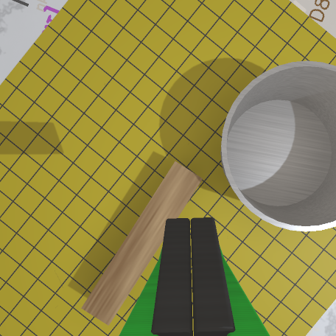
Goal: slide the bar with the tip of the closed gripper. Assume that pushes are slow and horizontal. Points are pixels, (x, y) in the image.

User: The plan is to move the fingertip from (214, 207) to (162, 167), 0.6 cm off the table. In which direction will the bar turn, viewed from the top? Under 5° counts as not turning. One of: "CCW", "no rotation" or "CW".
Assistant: CCW
